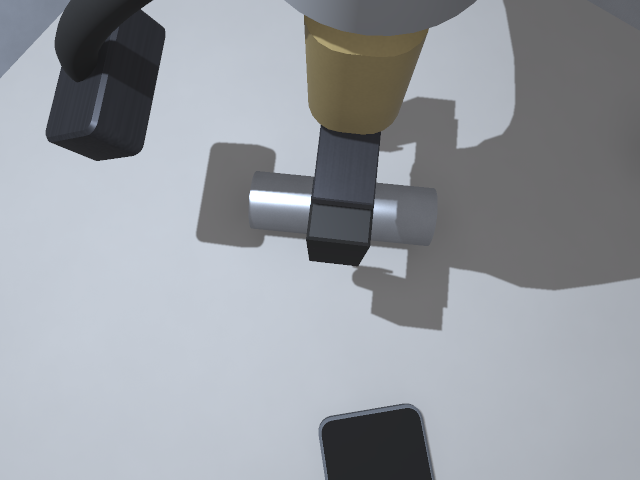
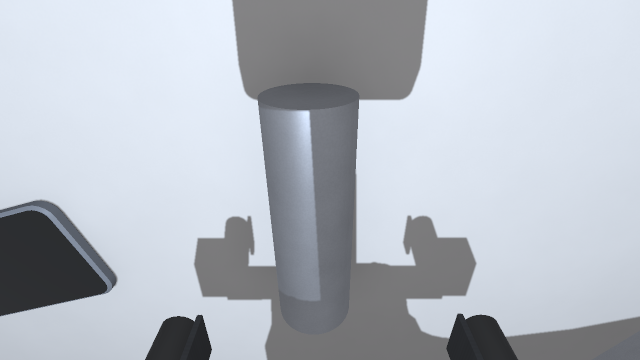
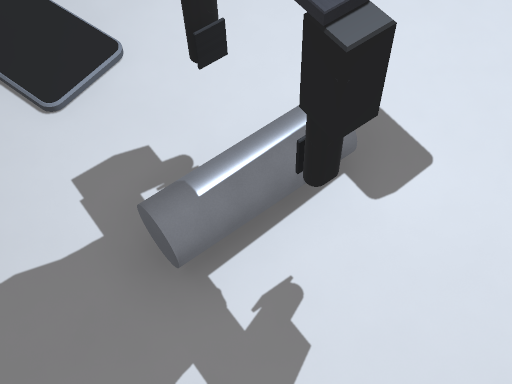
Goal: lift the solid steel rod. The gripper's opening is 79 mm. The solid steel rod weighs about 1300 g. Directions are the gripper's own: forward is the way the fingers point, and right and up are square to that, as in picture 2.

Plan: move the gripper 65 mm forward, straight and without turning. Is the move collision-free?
Yes
